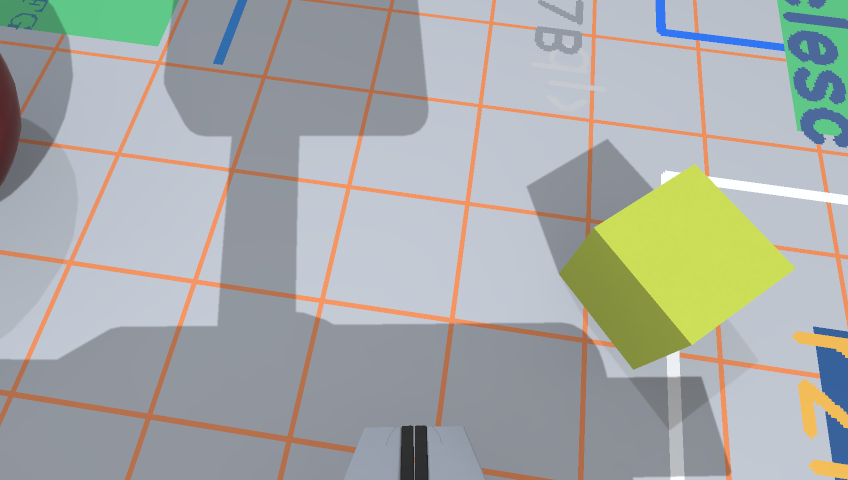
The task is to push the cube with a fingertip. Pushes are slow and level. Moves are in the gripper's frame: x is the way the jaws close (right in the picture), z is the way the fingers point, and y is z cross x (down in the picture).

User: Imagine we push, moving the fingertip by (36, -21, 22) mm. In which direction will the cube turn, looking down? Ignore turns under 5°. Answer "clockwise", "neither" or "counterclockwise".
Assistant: clockwise

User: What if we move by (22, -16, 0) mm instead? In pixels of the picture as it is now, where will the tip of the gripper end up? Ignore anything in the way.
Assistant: (552, 363)
